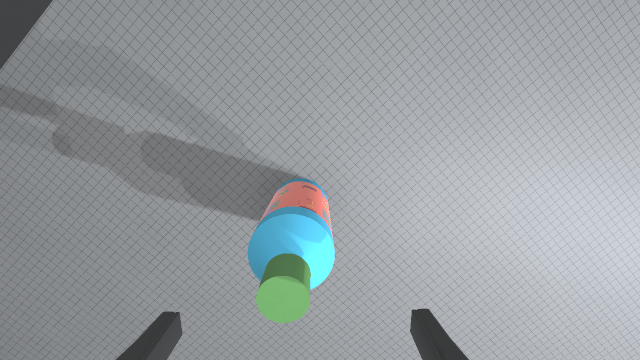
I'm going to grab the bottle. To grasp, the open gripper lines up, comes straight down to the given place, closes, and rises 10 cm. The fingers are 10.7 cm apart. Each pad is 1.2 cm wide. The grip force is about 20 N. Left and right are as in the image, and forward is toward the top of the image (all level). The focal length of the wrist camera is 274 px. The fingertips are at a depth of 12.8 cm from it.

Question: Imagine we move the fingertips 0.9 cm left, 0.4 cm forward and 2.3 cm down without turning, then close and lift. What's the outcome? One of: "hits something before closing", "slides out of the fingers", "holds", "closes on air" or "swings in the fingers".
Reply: holds

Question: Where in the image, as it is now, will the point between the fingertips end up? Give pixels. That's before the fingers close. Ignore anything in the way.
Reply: (282, 284)

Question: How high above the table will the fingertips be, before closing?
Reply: 15.0 cm
